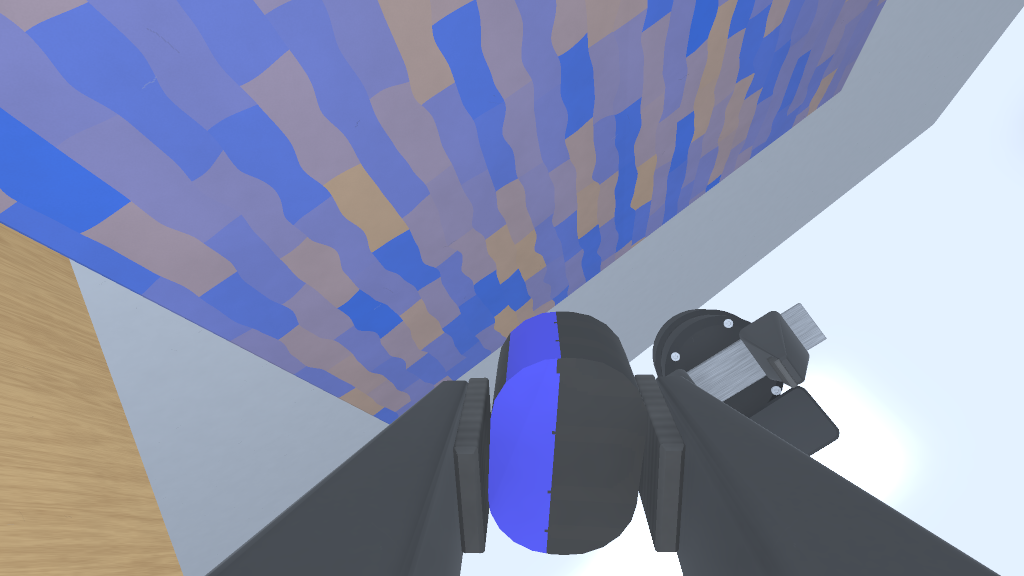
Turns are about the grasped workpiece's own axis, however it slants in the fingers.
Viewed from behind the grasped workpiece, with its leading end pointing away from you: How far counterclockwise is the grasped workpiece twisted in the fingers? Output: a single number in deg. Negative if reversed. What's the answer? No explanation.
-5
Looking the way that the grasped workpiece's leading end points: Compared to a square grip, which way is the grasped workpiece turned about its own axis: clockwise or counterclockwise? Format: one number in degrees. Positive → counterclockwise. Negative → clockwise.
-5
